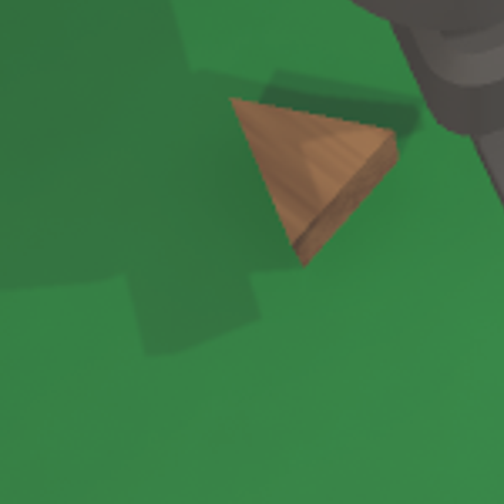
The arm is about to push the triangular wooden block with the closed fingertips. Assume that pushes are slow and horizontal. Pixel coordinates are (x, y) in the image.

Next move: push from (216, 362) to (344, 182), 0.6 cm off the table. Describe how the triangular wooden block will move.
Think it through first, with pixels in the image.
In the image, it goes mostly up.
The center of mass is at (310, 169). Projected to the push's height, it's at (312, 174).
The push's line passes right of the center of mass.
Pushing up, right of the center of mass, turns it counterclockwise.
Answer: It slides, and turns counterclockwise by about 65° (seen from above).
